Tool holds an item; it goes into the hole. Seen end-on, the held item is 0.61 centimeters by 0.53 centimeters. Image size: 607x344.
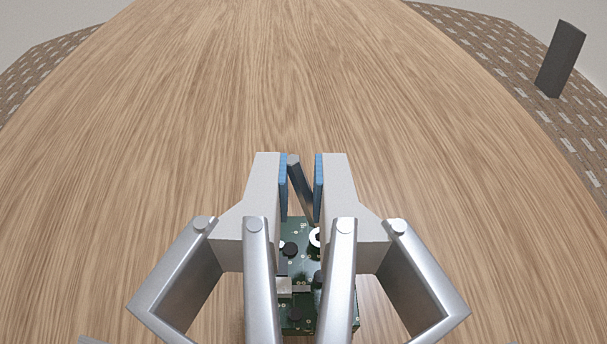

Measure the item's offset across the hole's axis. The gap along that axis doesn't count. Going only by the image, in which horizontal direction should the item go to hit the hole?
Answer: Rightward

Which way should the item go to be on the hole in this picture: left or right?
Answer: right

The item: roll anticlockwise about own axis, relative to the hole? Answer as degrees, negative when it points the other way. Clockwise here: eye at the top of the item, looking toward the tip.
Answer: -2.1

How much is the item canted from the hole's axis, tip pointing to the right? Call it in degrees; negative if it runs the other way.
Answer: +15.6

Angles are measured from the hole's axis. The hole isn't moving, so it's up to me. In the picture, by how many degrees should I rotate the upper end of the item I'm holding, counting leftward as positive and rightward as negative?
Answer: -15.6°

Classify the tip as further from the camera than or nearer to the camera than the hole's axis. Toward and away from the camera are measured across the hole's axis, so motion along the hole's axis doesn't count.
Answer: Nearer

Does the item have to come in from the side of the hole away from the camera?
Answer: No

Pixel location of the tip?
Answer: (316, 223)

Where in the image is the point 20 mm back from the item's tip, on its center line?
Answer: (304, 192)

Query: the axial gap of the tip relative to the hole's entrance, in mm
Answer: 19.8

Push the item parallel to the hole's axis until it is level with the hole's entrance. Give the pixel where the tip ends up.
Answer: (313, 245)

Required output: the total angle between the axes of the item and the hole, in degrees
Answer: 15.6

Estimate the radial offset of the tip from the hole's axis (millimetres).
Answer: 6.0
